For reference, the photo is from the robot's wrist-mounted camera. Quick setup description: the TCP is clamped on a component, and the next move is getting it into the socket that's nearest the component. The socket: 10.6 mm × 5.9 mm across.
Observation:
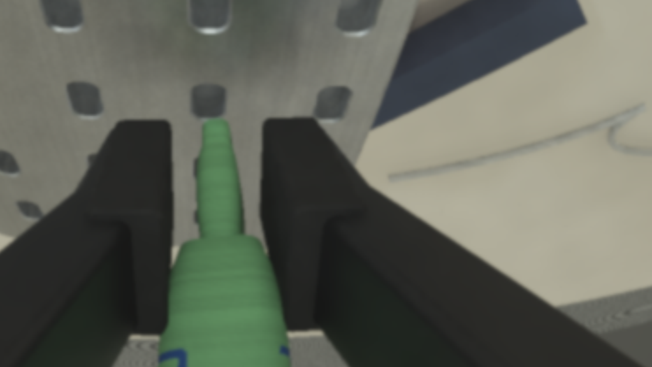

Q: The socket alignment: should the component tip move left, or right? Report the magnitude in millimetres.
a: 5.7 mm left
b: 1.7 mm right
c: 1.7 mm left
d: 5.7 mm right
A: c
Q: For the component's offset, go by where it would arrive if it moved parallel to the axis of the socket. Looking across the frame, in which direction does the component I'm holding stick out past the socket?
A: To the right.
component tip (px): (217, 135)
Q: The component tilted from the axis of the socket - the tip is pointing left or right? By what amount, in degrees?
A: 2 degrees left
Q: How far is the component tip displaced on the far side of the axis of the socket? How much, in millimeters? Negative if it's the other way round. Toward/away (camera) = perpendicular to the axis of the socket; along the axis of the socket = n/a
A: -1.9
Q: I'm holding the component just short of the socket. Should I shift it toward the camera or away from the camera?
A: I should shift it away from the camera.
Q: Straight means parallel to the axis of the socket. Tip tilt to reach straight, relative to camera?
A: 6° toward the camera.
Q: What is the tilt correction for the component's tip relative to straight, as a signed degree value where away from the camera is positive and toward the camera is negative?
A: -6°
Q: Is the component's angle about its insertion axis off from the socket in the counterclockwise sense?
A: Yes.
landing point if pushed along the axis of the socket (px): (218, 97)
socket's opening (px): (208, 103)
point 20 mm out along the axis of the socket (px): (206, 202)
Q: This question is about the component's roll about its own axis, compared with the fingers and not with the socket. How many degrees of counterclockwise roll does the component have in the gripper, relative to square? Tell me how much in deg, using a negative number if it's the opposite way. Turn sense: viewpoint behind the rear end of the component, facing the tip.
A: 9
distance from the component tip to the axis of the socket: 2.6 mm
